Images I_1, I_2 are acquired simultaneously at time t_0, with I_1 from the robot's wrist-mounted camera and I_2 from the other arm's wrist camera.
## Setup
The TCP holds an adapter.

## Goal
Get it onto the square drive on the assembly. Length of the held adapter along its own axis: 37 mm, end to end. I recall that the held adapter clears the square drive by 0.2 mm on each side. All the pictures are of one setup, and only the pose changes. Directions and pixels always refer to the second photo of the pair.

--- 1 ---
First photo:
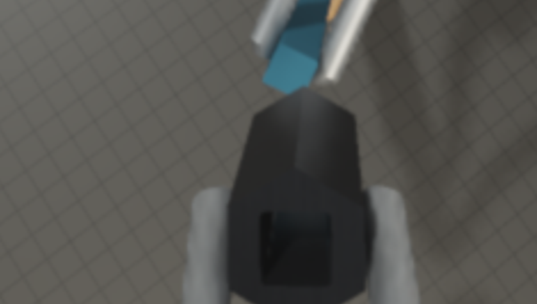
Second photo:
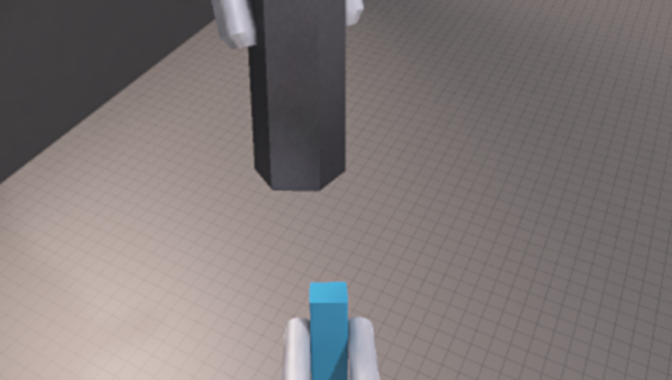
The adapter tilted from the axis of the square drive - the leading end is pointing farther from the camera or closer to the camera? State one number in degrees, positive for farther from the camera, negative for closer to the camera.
7

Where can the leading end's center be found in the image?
(299, 171)

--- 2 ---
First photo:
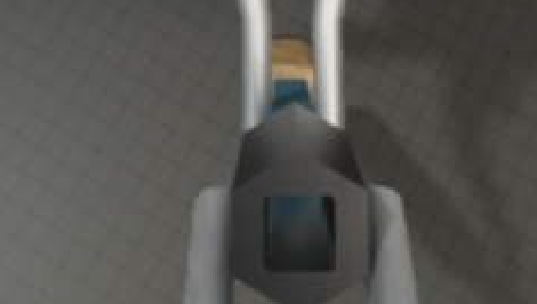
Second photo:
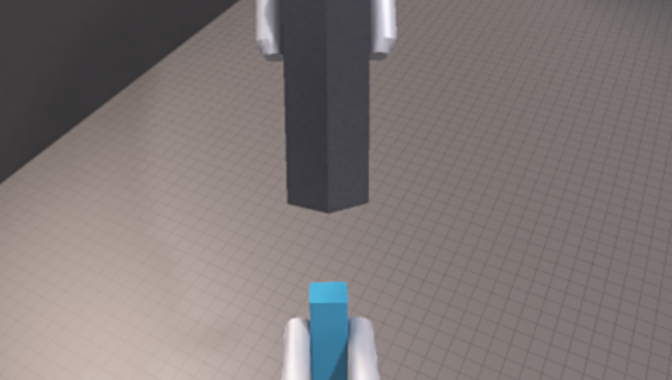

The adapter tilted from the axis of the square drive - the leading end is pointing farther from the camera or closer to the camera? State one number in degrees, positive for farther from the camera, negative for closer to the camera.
0

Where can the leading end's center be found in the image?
(327, 194)

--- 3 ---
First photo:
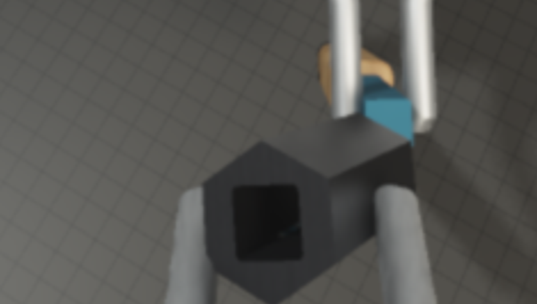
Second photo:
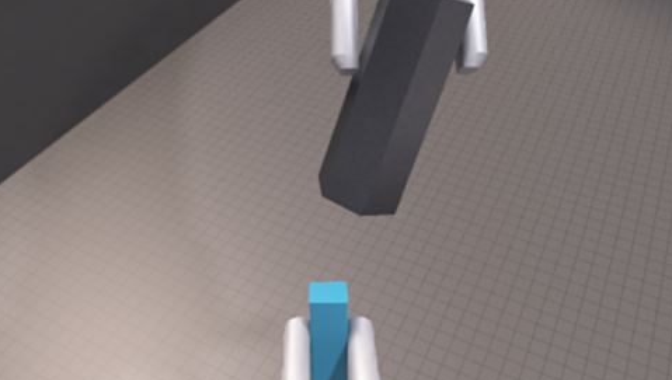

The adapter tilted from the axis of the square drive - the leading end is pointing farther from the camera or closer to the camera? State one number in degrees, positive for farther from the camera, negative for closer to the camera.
1

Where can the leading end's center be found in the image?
(355, 196)

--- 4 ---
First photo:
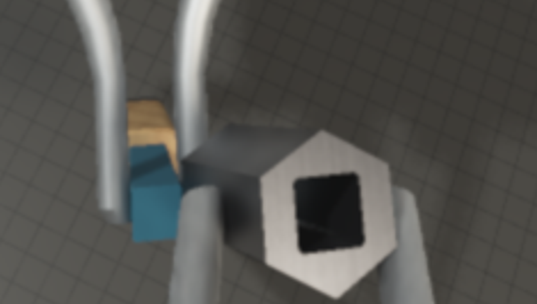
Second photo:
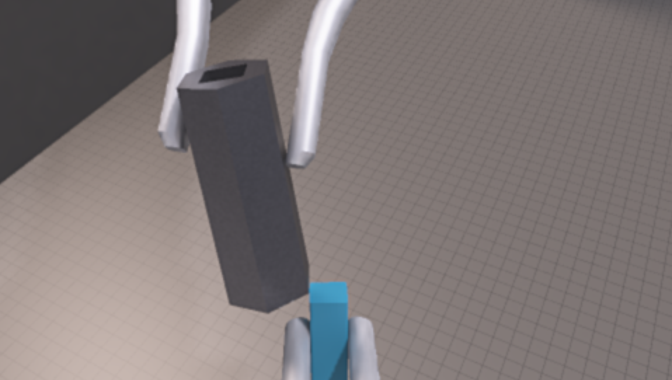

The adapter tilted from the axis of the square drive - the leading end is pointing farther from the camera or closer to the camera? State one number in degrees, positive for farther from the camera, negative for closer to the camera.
3

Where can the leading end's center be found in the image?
(270, 286)

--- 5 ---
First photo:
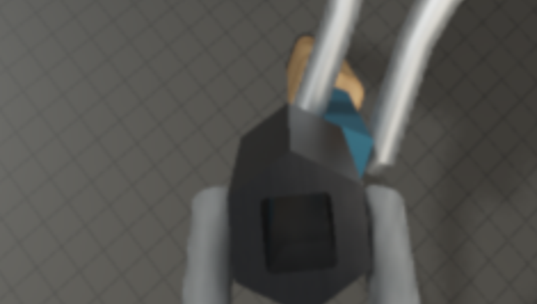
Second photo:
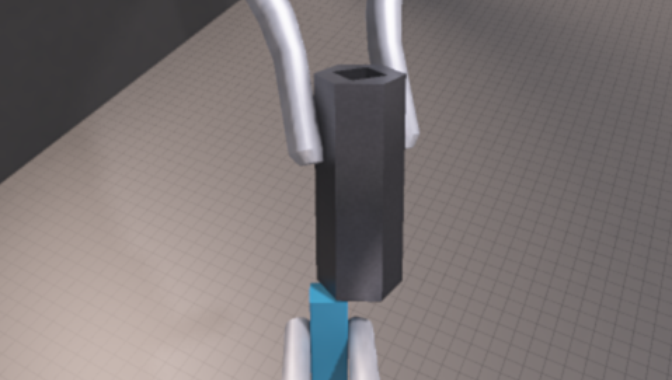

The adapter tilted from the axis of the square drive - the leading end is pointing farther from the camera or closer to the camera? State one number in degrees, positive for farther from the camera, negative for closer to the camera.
0

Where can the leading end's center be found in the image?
(359, 281)

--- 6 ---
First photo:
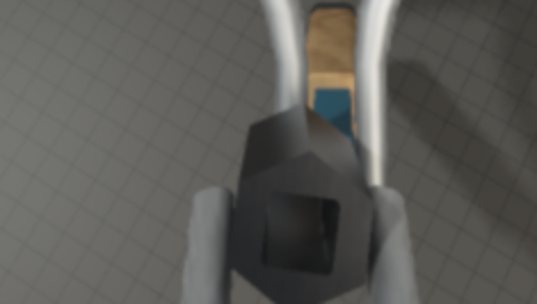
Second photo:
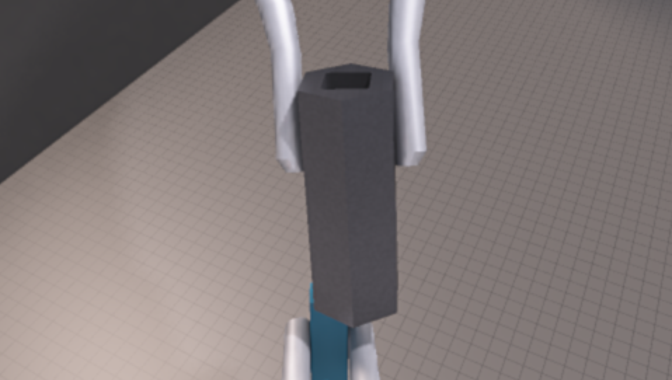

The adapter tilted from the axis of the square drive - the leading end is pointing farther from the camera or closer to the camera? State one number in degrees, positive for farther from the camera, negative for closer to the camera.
6

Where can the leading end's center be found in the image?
(357, 297)
